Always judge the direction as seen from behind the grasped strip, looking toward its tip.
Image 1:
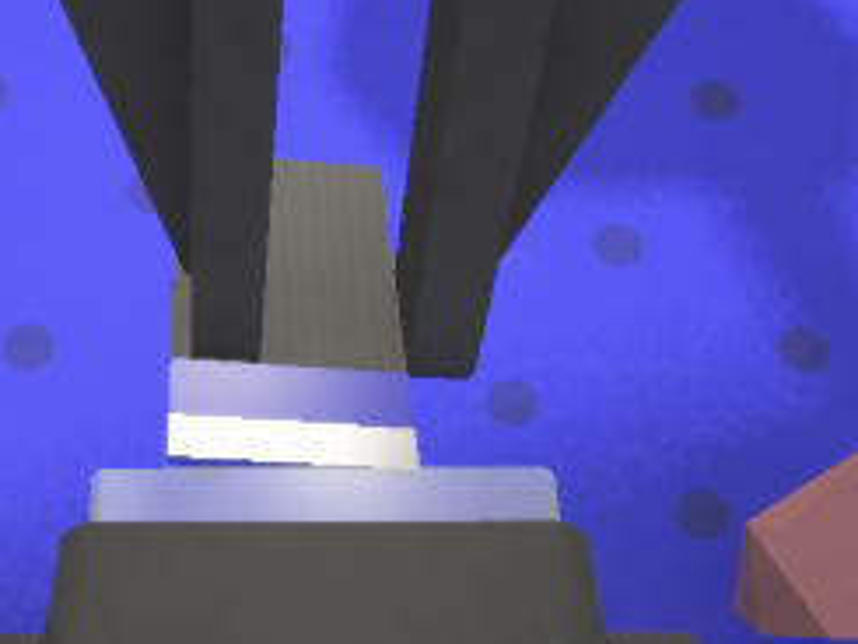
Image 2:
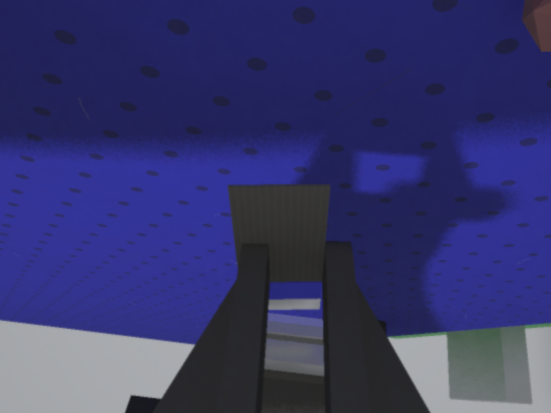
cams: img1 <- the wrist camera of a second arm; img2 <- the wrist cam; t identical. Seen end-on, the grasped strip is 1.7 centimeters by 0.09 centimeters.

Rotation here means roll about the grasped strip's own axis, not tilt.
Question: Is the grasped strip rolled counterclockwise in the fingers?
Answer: Yes

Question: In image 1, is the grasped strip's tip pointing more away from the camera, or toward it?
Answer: Toward
